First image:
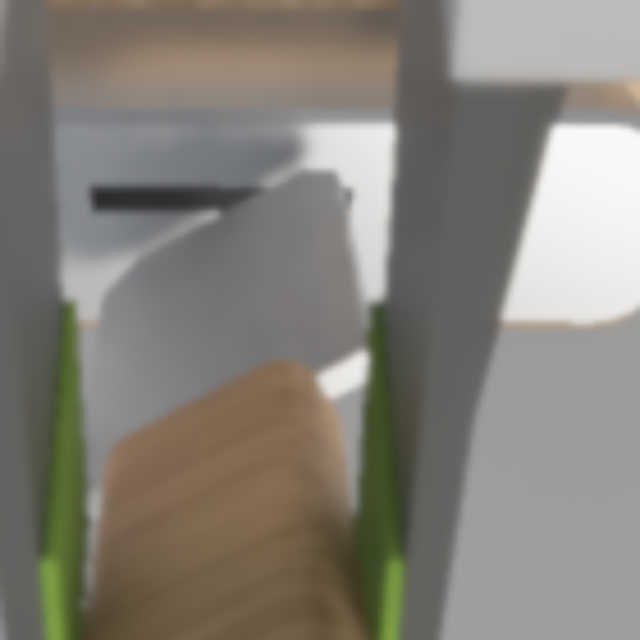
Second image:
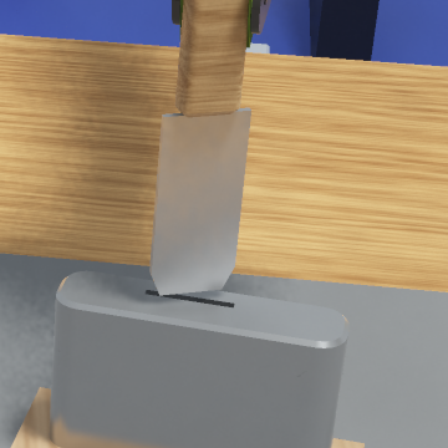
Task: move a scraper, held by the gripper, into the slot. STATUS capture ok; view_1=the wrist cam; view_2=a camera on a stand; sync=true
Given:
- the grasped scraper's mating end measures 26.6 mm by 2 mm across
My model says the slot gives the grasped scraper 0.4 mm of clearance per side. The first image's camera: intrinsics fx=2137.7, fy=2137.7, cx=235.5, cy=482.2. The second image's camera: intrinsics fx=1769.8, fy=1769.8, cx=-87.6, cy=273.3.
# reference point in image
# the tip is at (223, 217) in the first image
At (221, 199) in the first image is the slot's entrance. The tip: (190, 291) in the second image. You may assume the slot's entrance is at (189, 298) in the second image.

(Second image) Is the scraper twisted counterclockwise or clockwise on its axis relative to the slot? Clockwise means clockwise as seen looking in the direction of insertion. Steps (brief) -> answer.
Across its tip, its midline runs from (159, 294) to (220, 288)
Matched to the slot, that would run from (158, 286) to (222, 296)
So it's rolled about 29° counterclockwise
So: Counterclockwise
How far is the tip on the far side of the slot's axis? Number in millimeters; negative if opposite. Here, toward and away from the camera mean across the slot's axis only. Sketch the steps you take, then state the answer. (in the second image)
The second image: tip at (190, 291), slot at (189, 298)
The first image: tip at (223, 217), slot at (221, 199)
Let g be the gap along the axis, d the offset away from the second image's camera, and s the offset to the right in the second image
s ≈ 0.0 mm
In the second image it looks 2.1 mm out along the axis: 0.87 g + 0.49 d = 2.1
In the first image it looks 1.9 mm out along the axis: 0.28 g - 0.95 d - 0.13 s = 1.9
Solving: g = 3.0 mm, d = -1.1 mm
So: -1.1
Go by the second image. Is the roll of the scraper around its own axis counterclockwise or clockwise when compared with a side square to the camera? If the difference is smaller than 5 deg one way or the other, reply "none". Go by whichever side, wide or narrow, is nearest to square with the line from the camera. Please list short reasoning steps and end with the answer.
Across its tip, its midline runs from (159, 294) to (220, 288)
Square to the camera, that would run from (157, 288) to (222, 294)
So it's rolled about 22° counterclockwise
So: Counterclockwise
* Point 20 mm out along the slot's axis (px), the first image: (221, 258)
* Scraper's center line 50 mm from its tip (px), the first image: (222, 393)
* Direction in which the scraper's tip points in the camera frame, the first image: [0.00, -0.40, 0.92]
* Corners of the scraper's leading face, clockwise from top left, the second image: (158, 293), (220, 288), (221, 289), (159, 295)
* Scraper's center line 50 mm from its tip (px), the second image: (204, 142)
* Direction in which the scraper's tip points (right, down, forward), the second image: [-0.01, 0.88, 0.48]
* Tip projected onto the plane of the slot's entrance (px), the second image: (189, 300)
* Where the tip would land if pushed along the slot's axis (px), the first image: (223, 209)
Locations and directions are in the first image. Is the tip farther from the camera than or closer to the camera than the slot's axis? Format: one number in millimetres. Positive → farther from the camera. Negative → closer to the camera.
+1.0
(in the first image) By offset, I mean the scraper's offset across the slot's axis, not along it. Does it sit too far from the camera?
Yes.
